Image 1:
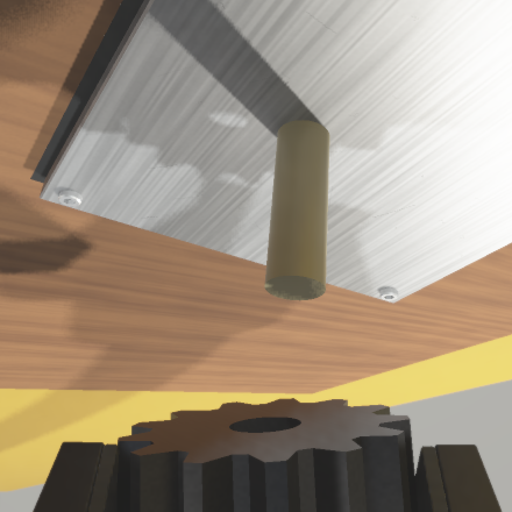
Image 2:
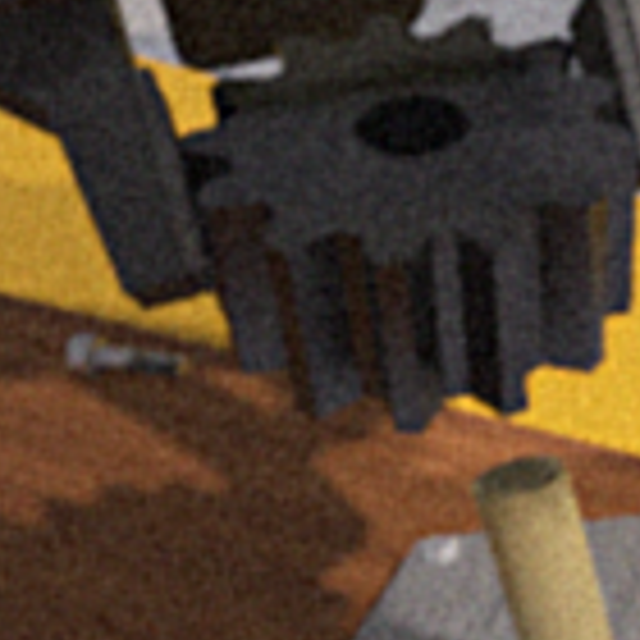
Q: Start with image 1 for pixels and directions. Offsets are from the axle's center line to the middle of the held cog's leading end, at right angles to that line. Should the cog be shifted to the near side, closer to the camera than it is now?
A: No
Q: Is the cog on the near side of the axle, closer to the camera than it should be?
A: Yes
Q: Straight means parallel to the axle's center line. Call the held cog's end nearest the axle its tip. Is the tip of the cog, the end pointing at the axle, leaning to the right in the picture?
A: No
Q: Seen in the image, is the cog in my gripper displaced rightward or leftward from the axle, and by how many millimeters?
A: Leftward, 2.9 mm
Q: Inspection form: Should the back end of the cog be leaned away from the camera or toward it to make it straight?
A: The back end should be leaned 23.9° toward the camera.
